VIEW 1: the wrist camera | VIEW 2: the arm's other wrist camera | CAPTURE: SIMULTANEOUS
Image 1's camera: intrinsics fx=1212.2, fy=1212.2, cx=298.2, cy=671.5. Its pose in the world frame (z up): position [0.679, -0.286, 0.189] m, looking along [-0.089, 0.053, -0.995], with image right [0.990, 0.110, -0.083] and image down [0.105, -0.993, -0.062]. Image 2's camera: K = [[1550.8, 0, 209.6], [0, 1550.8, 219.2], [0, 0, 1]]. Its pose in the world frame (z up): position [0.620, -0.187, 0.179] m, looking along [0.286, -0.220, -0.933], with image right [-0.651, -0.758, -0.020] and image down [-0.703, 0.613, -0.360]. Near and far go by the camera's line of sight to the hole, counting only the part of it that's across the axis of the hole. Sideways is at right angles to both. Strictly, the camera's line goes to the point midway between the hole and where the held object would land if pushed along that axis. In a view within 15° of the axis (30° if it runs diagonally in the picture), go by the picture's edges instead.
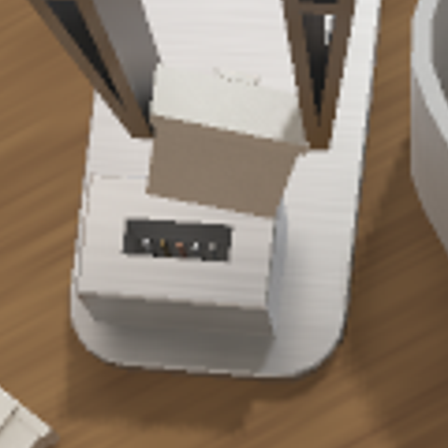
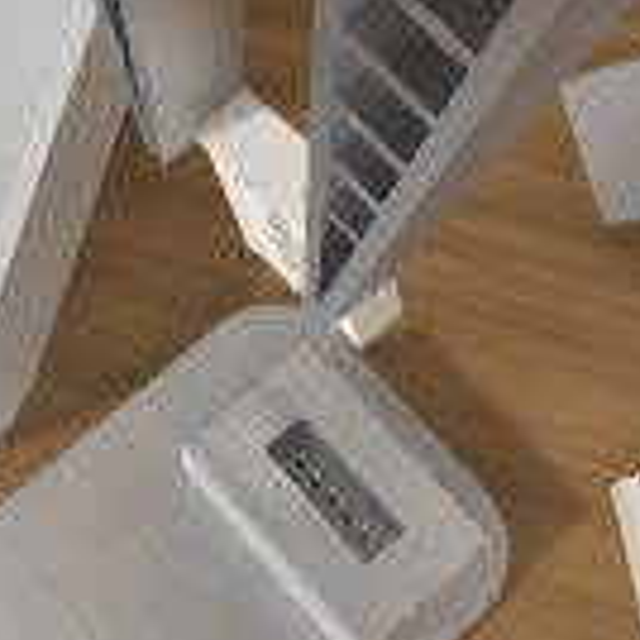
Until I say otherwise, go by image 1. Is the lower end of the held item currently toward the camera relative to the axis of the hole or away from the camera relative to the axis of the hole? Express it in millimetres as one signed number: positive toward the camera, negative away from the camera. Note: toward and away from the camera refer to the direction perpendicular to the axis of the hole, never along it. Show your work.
Bottom at x=212, y=188, hole at x=177, y=239
Gap along the axis ≈ 31.8 mm
Pushed straight in, it lands at x=245, y=287
Its miss has a component of 70.4 px toward the camera
Scale that way ≈ 6.57 px/mm
Offset = 70.4 / 6.57 = 10.7 mm
Answer: 10.7
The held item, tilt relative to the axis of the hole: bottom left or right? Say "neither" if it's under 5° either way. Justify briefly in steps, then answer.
Bottom at x=212, y=188
10 mm back along its center line: x=223, y=146
If it were straight, that would be at x=198, y=147
The difference has a component of 23.3 px right
At about 8.94 px/mm, that's 23.3 / 8.94 = 2.6 mm
Its top leans asin(2.6 / 10) = 15° that way, so its bottom points left
Answer: left
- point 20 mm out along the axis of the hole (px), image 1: x=149, y=176
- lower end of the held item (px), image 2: x=323, y=278
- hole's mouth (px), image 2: x=333, y=488
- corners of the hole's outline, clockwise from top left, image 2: x=263, y=449, x=302, y=415, x=406, y=529, x=366, y=565
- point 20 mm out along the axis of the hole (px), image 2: x=345, y=446
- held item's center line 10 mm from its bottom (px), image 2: x=303, y=220
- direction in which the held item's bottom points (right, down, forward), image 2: [0.23, 0.51, 0.83]
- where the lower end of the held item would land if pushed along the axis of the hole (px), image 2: x=309, y=373
